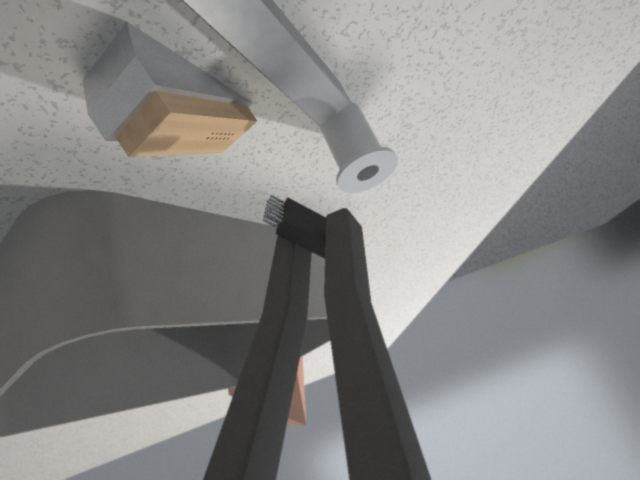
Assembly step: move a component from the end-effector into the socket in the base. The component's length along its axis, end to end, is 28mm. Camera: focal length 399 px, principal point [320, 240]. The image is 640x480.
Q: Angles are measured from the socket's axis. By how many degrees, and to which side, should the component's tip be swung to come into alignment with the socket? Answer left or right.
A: 29 degrees, right

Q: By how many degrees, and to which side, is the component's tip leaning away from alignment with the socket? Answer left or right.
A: 29 degrees, left

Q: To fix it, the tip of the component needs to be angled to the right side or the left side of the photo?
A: It needs to be angled to the right side.

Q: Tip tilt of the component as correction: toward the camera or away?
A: As correction, the tip should be tilted 17° away from the camera.

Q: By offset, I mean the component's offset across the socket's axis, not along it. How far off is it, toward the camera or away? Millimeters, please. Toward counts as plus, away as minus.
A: +9.6 mm

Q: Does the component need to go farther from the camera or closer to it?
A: Farther from the camera, by 9.6 mm.
